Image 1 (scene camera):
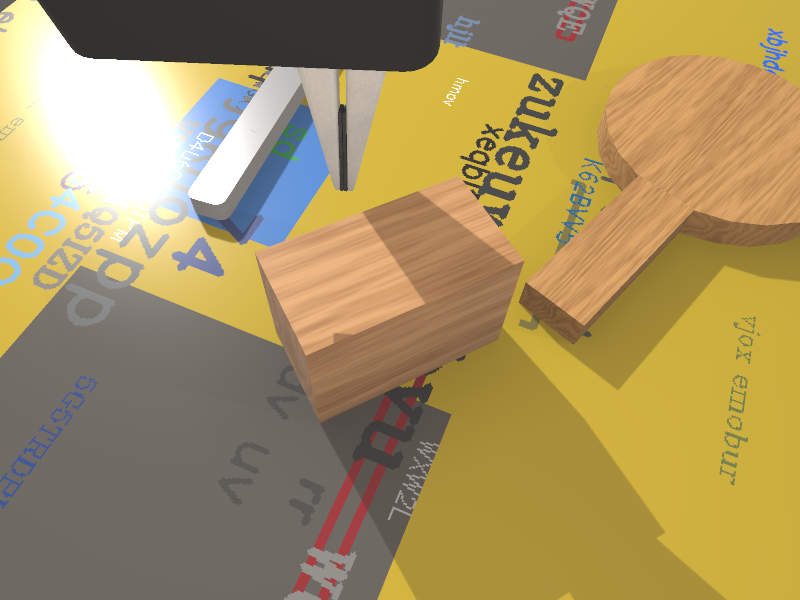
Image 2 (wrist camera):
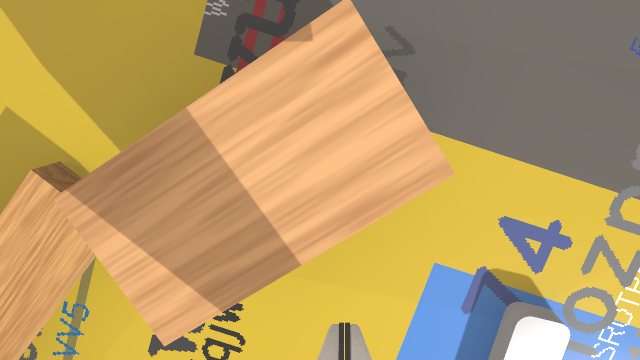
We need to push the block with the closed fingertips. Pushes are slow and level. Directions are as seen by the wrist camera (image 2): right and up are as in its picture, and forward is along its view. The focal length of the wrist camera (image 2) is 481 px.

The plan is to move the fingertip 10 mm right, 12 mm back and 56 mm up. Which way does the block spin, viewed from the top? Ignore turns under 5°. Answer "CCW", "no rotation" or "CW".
CCW
